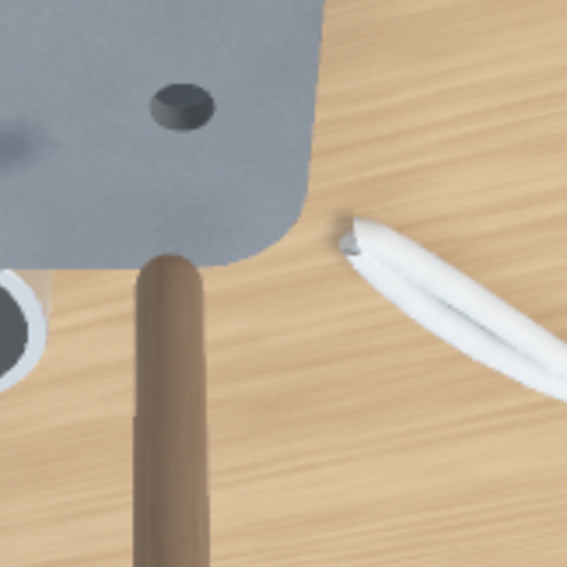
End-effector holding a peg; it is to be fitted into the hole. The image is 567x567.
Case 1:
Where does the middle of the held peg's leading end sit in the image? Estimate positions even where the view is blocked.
(169, 262)
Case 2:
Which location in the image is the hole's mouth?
(182, 107)
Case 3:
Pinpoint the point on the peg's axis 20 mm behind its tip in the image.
(170, 401)
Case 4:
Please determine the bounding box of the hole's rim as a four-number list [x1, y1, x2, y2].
[149, 83, 214, 131]
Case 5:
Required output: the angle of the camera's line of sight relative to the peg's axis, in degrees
49
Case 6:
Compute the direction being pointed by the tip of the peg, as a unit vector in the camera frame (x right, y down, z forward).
[0.01, -0.83, 0.56]
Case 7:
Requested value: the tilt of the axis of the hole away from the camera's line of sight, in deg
42
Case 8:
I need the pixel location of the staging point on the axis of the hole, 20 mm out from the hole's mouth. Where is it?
(183, 219)
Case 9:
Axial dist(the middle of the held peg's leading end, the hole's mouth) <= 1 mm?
no
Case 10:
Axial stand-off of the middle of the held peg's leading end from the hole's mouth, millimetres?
26.9 mm
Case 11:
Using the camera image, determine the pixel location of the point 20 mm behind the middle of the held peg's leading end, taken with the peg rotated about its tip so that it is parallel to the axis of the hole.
(169, 400)
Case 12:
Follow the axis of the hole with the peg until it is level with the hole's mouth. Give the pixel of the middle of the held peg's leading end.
(169, 107)
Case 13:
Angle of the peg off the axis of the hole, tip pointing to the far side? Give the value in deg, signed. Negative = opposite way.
-1
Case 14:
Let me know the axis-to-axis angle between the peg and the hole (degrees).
1
